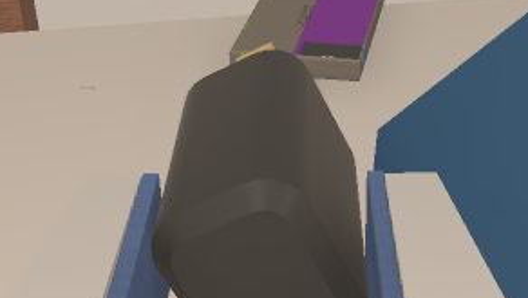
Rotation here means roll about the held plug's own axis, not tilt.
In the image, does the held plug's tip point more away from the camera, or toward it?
Away
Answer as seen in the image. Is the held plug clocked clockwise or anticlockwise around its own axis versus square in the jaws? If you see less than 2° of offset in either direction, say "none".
Anticlockwise
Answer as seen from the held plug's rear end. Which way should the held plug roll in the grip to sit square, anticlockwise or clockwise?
Clockwise
